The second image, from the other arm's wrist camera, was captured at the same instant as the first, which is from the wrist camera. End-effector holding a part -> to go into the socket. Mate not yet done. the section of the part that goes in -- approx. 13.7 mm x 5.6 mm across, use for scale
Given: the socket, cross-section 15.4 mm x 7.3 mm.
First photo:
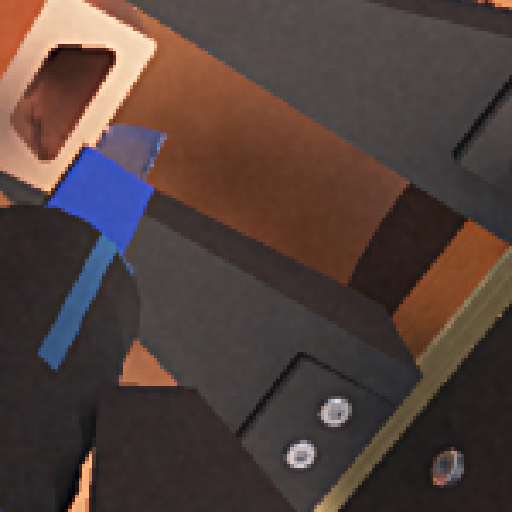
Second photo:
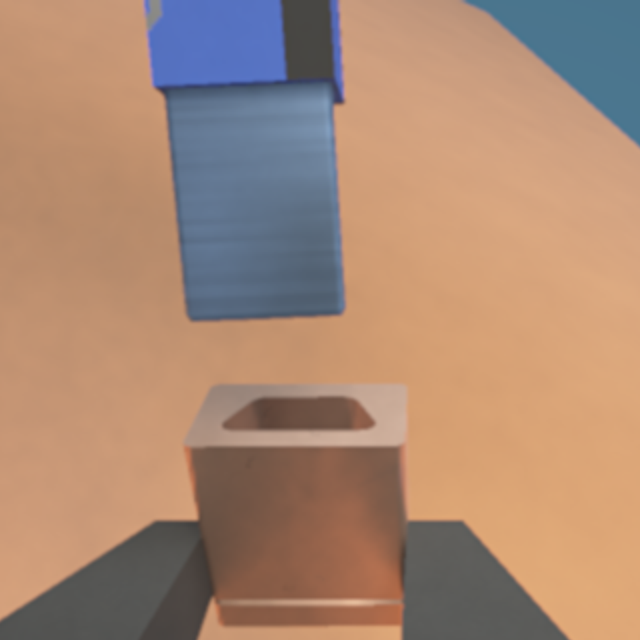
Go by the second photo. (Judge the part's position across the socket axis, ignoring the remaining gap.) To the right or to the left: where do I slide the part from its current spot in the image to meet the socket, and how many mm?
To the right, 2 mm
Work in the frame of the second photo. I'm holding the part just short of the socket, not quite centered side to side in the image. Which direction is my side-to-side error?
Leftward.
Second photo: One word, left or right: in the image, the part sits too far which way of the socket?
left
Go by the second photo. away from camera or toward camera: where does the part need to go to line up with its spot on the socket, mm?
away from camera, 5 mm
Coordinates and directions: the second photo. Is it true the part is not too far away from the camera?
Yes
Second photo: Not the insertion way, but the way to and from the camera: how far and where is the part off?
5 mm too close to the camera
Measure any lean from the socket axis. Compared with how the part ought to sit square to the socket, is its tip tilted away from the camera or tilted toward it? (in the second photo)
Toward it
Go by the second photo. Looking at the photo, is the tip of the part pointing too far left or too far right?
It's pointing too far left.
